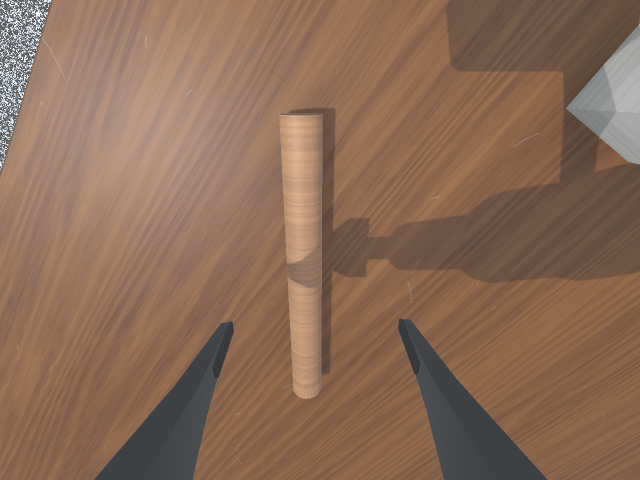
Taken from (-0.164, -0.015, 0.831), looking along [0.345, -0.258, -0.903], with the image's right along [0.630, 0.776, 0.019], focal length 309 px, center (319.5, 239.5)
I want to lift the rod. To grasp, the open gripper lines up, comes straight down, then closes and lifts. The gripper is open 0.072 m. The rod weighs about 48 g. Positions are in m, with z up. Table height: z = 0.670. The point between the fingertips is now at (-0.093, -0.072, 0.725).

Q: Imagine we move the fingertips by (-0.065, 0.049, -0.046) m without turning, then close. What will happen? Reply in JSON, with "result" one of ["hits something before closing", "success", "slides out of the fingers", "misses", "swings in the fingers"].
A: {"result": "success"}

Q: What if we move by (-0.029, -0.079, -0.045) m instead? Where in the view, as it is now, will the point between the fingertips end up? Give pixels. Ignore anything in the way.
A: (183, 312)

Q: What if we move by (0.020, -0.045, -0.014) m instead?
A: (275, 371)

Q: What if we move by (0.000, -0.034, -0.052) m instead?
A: (273, 295)
